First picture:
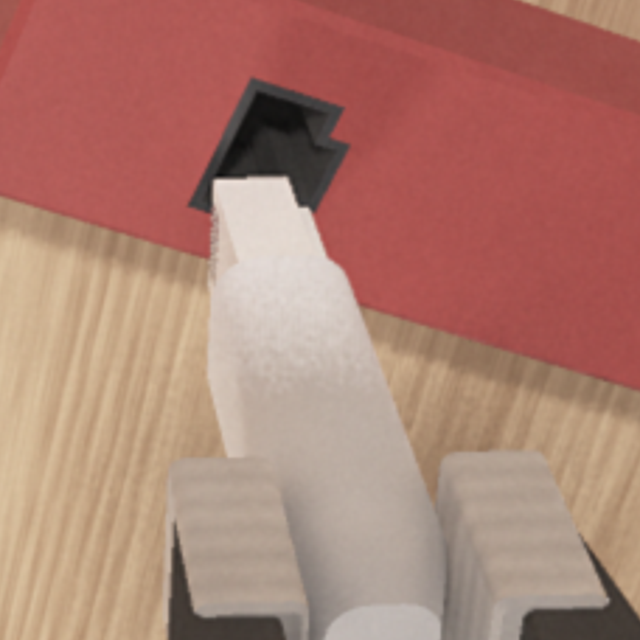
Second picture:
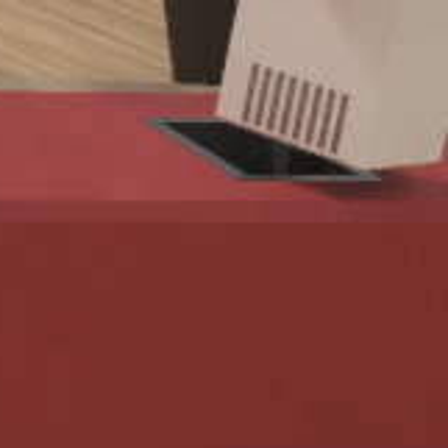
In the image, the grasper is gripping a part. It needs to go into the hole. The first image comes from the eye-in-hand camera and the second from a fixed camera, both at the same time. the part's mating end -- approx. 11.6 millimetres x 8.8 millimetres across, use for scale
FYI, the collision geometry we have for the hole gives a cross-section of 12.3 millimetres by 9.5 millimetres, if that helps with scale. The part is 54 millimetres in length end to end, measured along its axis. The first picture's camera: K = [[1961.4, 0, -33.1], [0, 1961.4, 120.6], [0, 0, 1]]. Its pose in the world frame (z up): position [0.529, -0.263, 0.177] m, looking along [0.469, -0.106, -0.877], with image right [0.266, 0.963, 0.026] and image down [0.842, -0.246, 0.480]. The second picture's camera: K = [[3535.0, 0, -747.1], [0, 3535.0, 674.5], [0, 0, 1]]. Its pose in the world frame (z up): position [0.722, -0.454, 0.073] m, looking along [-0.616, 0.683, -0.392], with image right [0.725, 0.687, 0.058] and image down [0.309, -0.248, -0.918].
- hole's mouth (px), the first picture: (265, 157)
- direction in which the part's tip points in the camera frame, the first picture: [-0.05, -0.50, 0.86]
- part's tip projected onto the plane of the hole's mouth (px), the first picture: (242, 218)
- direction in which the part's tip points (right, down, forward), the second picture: [-0.09, 0.91, 0.40]
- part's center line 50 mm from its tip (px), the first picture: (367, 623)
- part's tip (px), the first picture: (246, 230)
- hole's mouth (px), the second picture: (258, 149)
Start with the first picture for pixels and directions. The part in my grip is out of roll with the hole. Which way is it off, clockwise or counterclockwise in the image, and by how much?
Counterclockwise, by 21°.
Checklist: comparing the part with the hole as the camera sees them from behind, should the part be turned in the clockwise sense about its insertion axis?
Yes
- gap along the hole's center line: 0.0023 m
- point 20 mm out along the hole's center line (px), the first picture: (303, 277)
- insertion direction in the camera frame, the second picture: [-0.06, 0.92, 0.39]
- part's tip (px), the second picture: (325, 141)
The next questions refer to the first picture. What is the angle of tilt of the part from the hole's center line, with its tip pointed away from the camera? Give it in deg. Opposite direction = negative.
-2
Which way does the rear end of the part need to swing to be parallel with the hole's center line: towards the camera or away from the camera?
towards
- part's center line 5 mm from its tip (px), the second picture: (343, 58)
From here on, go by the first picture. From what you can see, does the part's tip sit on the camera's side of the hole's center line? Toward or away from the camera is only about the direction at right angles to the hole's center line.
no
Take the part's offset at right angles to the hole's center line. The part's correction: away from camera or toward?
Toward the camera.
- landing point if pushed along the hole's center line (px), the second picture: (318, 178)
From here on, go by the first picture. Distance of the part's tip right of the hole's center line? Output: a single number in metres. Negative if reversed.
-0.0036
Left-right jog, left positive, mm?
-3.6 mm
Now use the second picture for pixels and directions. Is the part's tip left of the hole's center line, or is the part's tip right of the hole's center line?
right
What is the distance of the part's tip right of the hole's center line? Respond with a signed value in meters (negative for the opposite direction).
0.0038
